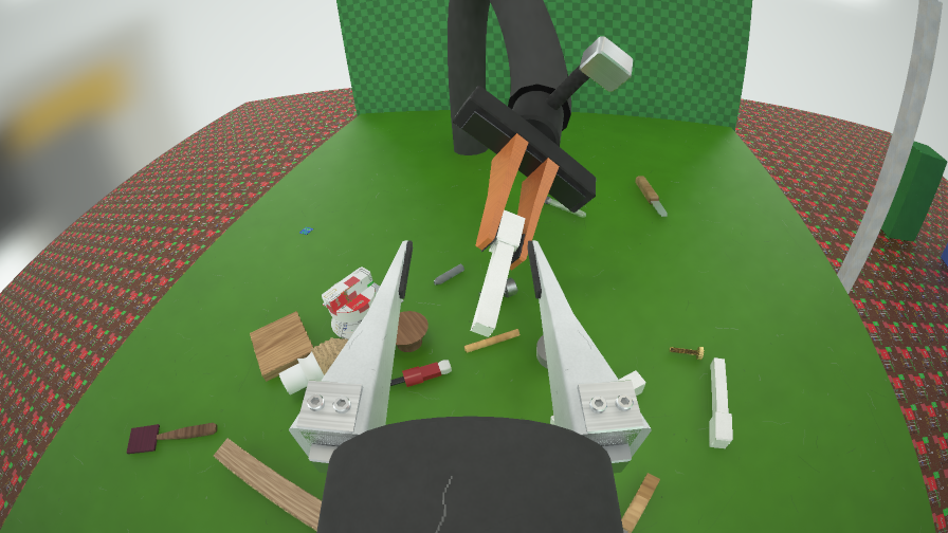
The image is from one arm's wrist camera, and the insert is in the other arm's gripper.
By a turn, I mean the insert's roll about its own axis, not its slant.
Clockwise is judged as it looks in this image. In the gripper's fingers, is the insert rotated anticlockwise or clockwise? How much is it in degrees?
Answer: 17° anticlockwise
